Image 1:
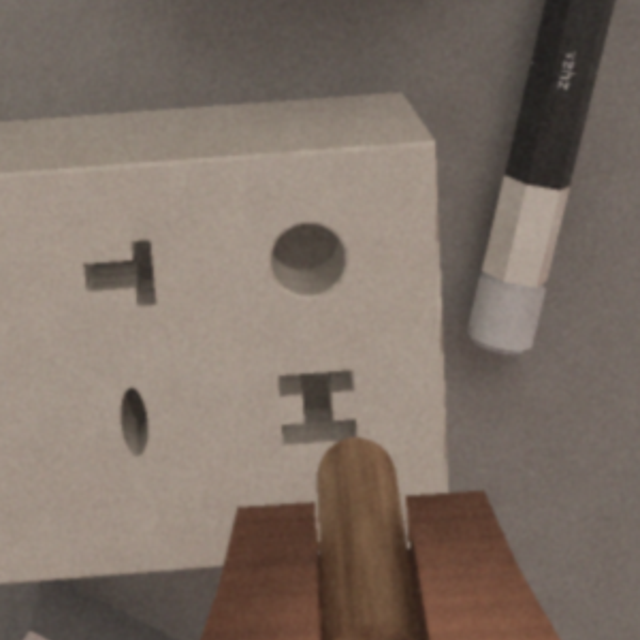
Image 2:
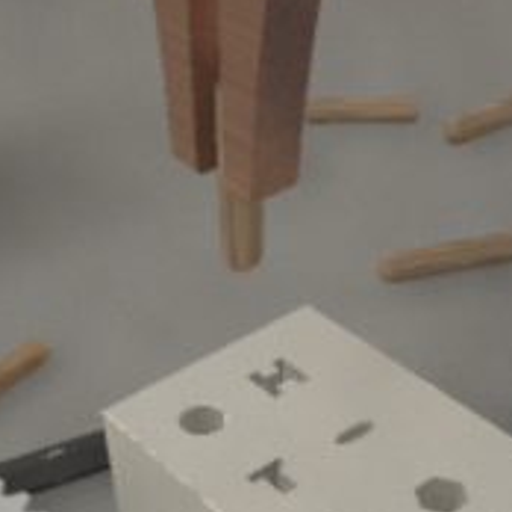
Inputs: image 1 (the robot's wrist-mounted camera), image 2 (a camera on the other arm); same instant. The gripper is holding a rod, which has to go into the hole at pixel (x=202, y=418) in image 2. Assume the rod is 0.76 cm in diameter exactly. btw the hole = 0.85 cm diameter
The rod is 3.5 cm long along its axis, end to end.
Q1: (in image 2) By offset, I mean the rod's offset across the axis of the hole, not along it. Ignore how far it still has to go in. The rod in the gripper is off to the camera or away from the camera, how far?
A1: Away from the camera, 9.0 mm.
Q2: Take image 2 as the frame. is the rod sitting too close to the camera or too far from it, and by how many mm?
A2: too far from the camera, 9.0 mm
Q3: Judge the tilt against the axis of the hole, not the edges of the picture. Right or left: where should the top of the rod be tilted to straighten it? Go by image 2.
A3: left
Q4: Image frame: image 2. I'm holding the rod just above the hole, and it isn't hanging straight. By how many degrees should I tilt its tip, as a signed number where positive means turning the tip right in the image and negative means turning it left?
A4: 3°
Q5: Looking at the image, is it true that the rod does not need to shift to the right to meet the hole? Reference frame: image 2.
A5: Yes
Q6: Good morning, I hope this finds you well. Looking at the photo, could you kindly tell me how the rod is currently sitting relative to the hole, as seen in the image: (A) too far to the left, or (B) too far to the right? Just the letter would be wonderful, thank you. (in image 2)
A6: B
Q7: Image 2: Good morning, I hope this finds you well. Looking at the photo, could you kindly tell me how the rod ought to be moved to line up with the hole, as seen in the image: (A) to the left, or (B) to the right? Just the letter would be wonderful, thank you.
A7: A
